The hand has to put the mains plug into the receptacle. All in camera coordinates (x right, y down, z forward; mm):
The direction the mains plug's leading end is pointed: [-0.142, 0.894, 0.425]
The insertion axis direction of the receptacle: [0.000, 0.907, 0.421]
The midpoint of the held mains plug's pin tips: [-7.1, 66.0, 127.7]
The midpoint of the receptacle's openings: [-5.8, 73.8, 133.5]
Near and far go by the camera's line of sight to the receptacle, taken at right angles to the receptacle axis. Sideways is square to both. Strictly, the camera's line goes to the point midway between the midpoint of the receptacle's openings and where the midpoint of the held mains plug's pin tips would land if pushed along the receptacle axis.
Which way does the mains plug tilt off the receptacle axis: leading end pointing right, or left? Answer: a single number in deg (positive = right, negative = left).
-8
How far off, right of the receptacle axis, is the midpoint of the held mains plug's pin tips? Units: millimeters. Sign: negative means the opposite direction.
-1
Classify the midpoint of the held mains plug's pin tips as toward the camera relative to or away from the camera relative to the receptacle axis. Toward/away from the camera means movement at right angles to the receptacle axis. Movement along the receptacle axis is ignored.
toward
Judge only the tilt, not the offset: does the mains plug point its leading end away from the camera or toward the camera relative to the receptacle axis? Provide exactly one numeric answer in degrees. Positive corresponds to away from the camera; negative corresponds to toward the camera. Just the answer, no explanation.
1
